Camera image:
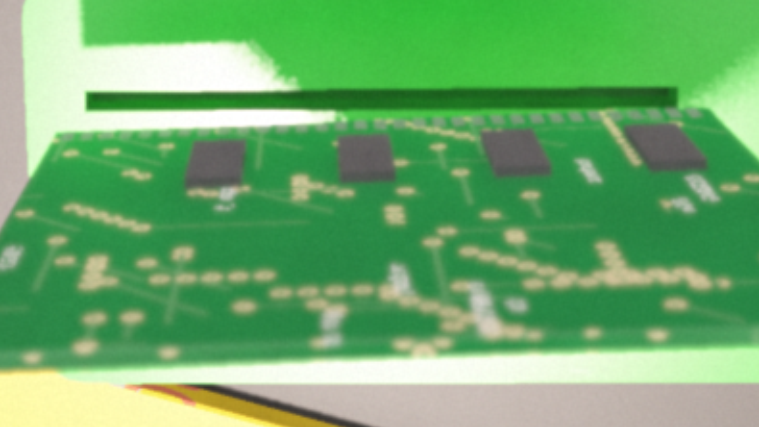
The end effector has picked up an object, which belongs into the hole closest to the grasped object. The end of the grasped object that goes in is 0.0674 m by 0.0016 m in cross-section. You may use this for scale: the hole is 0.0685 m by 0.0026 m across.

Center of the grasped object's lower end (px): [382, 126]
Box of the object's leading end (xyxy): [69, 107, 695, 145]
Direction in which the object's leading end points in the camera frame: [0.00, -0.15, 0.99]
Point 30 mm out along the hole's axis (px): [385, 172]
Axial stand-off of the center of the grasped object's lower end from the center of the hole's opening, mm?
Can't tell exactly from nearly end-on: roughly 7 to 28 mm. A look from the side would settle it.
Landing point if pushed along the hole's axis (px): [378, 81]
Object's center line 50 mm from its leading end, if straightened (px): [395, 295]
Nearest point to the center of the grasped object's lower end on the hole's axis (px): [383, 146]
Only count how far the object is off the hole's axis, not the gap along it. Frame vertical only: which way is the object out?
Toward the top
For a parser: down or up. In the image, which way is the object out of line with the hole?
up
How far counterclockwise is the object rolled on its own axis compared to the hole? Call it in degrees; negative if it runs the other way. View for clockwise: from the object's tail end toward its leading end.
1
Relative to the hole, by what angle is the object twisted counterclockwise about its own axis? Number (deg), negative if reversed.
1
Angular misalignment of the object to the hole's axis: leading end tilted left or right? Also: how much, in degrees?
Left, 1°
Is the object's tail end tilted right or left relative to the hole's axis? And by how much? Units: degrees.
Right, 1°
